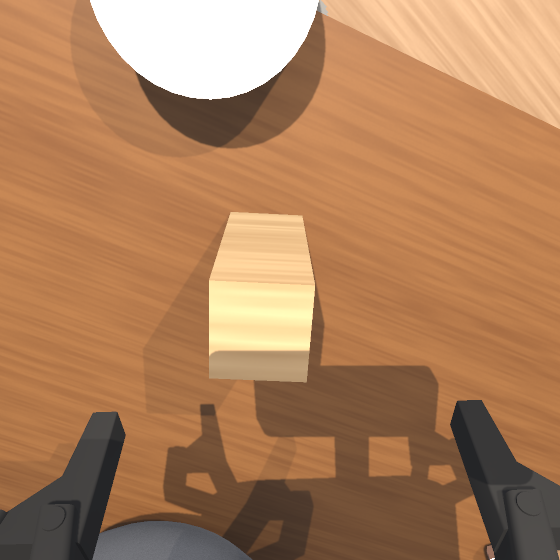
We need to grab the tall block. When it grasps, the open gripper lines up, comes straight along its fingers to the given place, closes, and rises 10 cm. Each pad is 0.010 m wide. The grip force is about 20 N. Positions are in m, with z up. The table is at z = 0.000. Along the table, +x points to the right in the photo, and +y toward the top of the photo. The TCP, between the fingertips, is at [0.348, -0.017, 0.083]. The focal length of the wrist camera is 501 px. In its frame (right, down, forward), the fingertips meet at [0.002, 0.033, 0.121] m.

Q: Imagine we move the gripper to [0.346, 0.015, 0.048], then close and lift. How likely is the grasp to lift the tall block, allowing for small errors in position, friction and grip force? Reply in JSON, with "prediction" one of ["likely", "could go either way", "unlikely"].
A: {"prediction": "likely"}

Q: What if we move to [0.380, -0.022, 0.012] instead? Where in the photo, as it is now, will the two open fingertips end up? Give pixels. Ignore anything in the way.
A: [263, 312] and [476, 305]
